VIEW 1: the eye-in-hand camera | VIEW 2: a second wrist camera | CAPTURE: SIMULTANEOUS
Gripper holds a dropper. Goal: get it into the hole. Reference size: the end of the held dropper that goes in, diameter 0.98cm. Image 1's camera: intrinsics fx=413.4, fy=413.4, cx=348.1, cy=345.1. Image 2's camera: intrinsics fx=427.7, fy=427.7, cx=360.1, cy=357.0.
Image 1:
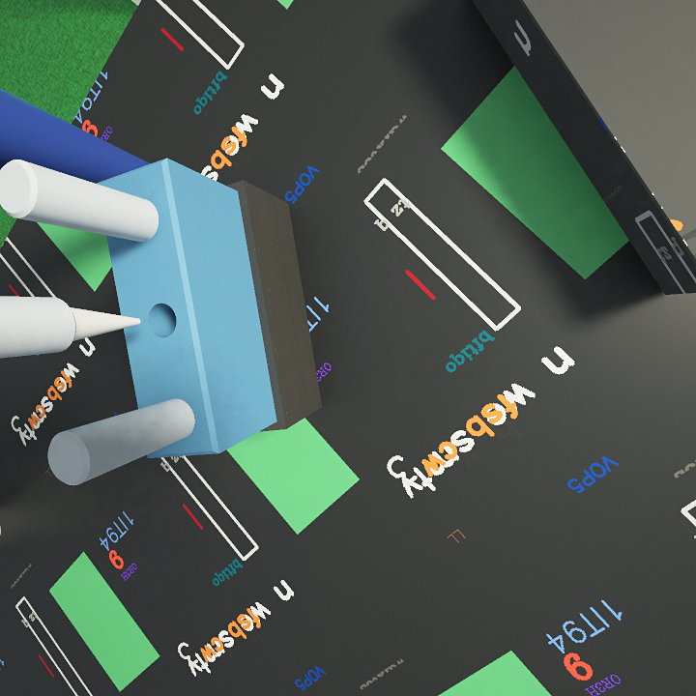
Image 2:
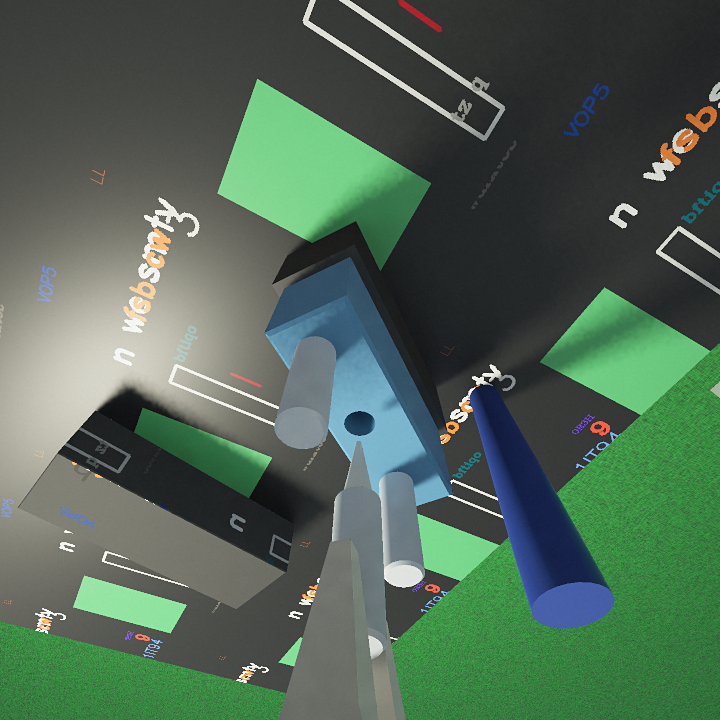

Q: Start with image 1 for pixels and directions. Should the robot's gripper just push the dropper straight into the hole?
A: Yes. It's lined up and straight, so slide it straight in.
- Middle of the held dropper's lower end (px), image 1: [137, 321]
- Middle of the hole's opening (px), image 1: [162, 320]
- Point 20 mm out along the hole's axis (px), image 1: [111, 322]
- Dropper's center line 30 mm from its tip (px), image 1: [40, 325]
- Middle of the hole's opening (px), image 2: [359, 423]
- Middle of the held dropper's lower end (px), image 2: [358, 443]
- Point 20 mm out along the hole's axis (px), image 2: [359, 461]
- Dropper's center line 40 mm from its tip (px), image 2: [357, 542]
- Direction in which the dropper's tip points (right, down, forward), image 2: [0.01, -0.50, 0.87]
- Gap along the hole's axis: 10.6 mm
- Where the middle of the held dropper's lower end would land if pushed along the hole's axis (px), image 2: [359, 423]
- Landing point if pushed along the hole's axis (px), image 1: [162, 320]

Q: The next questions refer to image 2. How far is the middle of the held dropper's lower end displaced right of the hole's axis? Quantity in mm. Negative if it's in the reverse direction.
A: -0.3
